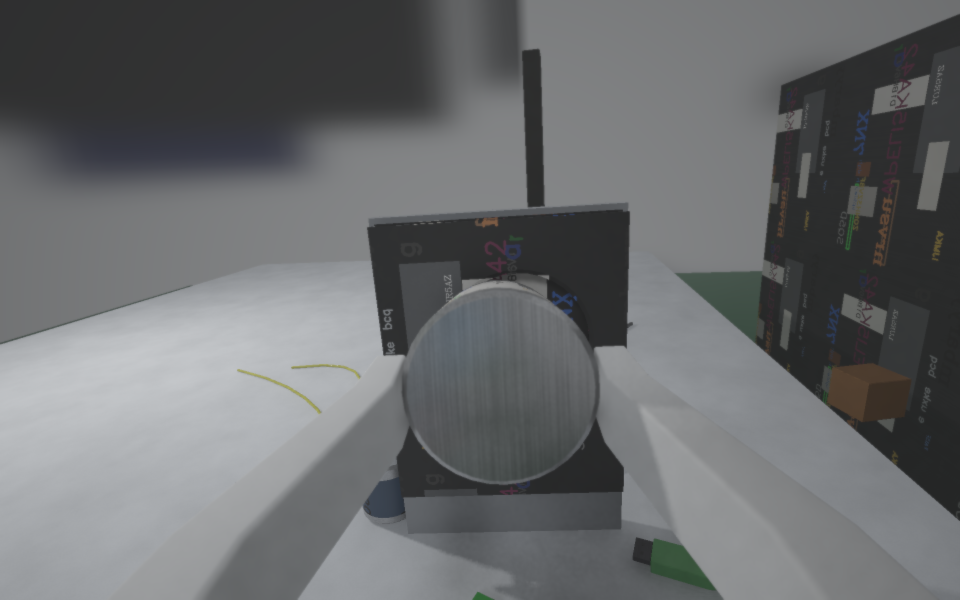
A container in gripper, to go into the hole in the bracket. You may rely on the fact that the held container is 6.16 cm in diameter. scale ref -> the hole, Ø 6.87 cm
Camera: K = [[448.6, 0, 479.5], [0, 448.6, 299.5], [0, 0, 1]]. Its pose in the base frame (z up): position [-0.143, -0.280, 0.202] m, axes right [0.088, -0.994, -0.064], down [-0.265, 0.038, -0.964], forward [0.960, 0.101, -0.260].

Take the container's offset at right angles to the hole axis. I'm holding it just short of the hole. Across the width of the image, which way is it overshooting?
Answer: To the left.
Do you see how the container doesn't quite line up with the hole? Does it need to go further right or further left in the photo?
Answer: It needs to go further right.
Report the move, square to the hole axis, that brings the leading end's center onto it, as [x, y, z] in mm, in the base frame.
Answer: [0.4, -9.3, -2.6]
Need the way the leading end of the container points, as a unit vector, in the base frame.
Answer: [0.98, 0.06, -0.18]
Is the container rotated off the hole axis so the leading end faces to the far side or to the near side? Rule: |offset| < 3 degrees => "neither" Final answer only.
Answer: Far side
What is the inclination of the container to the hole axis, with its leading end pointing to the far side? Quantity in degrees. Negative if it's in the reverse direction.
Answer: 10
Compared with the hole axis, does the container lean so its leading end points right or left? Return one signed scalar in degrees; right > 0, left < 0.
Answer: -1
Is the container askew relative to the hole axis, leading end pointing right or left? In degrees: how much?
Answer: 1 degree left
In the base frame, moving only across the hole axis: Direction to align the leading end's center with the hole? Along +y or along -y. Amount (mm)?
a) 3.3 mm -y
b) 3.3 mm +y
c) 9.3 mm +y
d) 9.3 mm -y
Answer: d
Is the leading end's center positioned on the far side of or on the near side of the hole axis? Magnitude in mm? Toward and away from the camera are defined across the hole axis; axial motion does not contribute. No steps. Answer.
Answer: 2.7 mm to the near side
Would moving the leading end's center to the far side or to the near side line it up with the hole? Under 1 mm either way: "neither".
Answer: Far side
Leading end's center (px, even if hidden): [499, 345]
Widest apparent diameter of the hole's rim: 141 px
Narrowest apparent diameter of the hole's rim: 131 px
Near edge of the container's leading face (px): [495, 284]
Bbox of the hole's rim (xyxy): [448, 274, 588, 405]
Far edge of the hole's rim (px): [521, 405]
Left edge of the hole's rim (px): [448, 346]
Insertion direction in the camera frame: [0.04, -0.26, 0.96]
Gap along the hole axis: 9.9 mm
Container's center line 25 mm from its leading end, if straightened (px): [499, 367]
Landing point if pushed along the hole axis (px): [499, 338]
